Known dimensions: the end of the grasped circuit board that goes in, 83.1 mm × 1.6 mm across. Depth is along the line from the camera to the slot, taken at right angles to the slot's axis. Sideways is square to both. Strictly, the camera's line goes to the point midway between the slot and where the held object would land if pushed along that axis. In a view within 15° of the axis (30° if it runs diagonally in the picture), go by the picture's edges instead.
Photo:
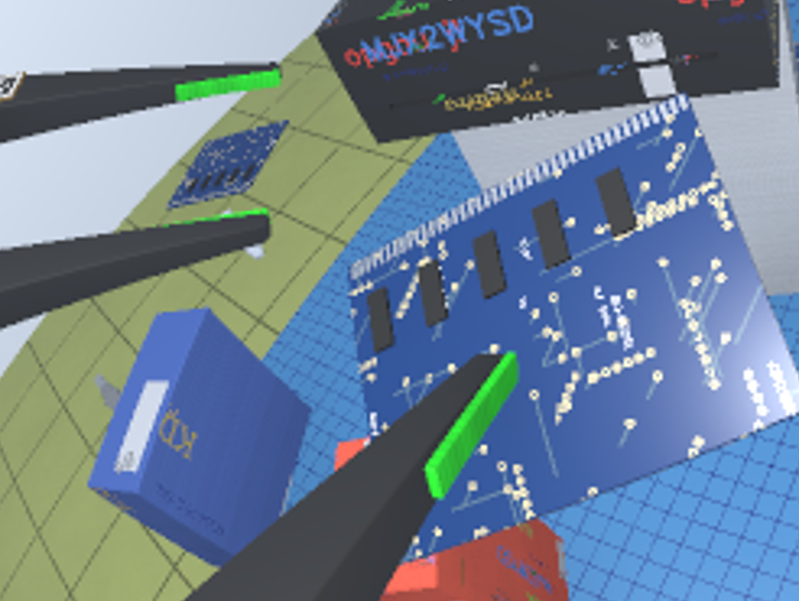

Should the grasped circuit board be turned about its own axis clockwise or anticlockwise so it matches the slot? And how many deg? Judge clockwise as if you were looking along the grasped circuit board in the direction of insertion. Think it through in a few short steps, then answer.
Across its leading end, its midline runs from x=355, y=263 to x=677, y=97
Matched to the slot, that would run from x=340, y=254 to x=684, y=113
So it's rolled about 8° anticlockwise
=> Clockwise, 8 degrees
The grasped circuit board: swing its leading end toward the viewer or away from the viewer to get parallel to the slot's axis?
Away
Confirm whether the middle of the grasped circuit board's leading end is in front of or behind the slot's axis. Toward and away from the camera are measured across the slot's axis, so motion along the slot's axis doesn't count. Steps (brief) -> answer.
Leading end at x=501, y=184, slot at x=539, y=80
Gap along the axis ≈ 31.3 mm
Pushed straight in, it lands at x=536, y=88
Its miss has a component of 8.7 px away from the viewer
Scale that way ≈ 3.34 px/mm
Offset = 8.7 / 3.34 = 2.6 mm
=> Behind
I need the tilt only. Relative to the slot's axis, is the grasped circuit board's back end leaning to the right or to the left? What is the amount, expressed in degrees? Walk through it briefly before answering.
Leading end at x=501, y=184
50 mm back along its center line: x=558, y=419
If it were straight, that would be at x=433, y=404
The difference has a component of 126.8 px to the right
At about 5.91 px/mm, that's 126.8 / 5.91 = 21.5 mm
Its back end leans asin(21.5 / 50) = 25° that way, so its leading end points to the left
=> Right, 25 degrees
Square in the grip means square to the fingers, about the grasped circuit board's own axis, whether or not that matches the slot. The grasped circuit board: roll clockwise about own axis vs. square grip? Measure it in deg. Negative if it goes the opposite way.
-13
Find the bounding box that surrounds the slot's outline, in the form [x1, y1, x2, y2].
[393, 52, 711, 109]
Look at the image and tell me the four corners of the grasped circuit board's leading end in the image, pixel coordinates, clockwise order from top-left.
x=353, y=262, x=675, y=95, x=678, y=99, x=357, y=265
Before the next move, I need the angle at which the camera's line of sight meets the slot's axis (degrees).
40 degrees
